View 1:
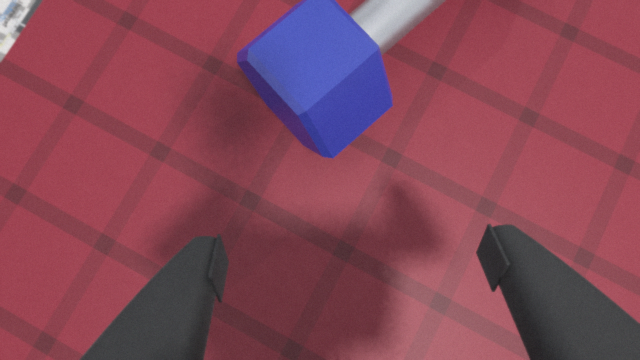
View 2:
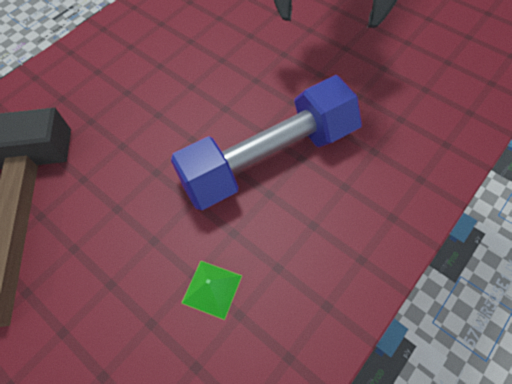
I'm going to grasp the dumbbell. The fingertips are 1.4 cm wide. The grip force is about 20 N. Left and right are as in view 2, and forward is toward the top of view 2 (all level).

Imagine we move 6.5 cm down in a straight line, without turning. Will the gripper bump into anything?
No
